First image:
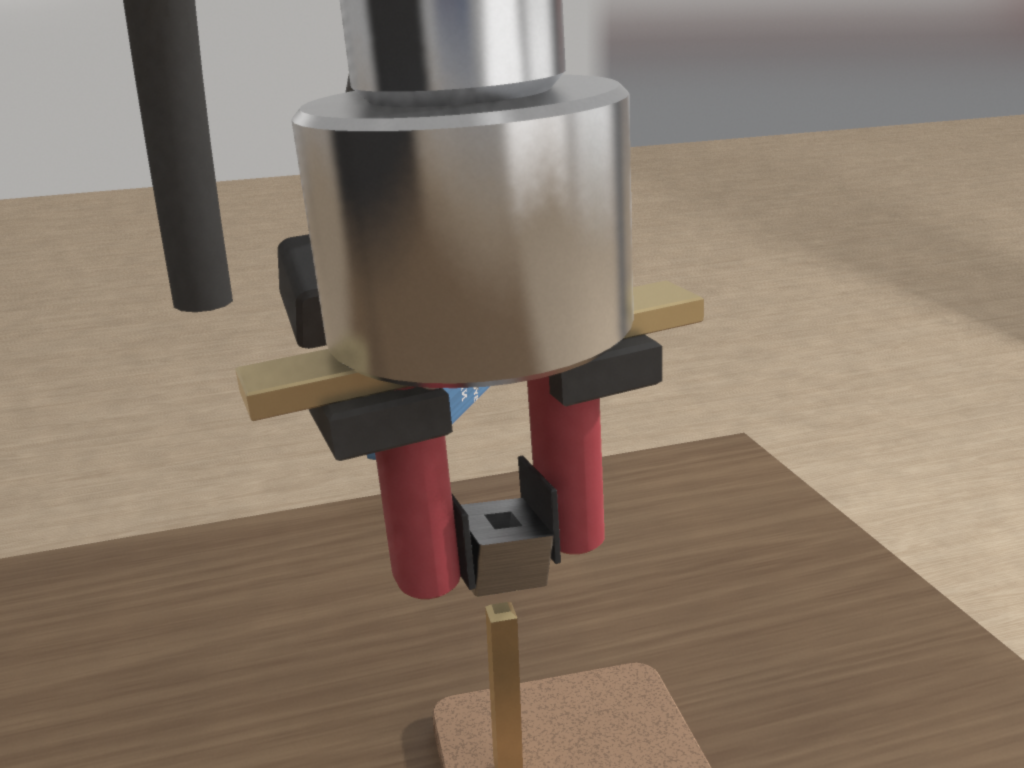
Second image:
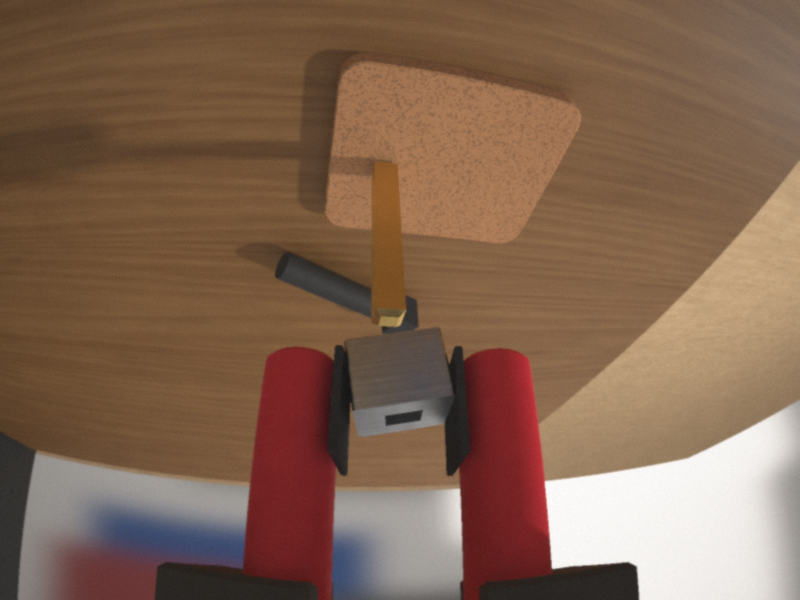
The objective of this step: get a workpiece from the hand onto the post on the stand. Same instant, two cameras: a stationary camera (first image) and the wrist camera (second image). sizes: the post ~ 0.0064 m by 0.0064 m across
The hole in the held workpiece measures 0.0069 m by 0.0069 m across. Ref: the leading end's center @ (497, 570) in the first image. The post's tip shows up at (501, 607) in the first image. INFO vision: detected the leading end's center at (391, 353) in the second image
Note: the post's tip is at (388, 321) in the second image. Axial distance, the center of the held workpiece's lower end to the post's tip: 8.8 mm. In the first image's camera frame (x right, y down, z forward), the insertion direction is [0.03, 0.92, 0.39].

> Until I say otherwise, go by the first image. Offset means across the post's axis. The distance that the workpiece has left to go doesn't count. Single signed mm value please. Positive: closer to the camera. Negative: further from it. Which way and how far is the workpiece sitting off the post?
-2.3
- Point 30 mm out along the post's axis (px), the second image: (393, 460)
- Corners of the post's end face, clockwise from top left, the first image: (491, 604), (507, 601), (510, 611), (494, 614)
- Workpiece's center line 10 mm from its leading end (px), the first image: (501, 533)

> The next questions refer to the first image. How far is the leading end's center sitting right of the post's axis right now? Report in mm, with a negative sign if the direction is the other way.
-0.4
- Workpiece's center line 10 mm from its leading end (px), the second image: (400, 400)

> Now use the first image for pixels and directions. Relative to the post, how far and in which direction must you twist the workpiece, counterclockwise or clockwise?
Twist it 10° clockwise.

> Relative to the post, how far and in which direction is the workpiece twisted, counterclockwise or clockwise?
It's twisted 10° counterclockwise.
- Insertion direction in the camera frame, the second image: [-0.04, -0.83, 0.55]
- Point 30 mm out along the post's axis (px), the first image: (496, 496)
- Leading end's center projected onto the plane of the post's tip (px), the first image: (499, 602)
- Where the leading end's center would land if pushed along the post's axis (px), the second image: (390, 316)

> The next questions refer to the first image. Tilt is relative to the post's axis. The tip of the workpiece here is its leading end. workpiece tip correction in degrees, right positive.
8

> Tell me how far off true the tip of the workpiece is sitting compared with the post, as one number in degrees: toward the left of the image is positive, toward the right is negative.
8°

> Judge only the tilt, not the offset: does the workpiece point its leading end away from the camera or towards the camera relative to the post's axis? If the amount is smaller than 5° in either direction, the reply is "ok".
ok
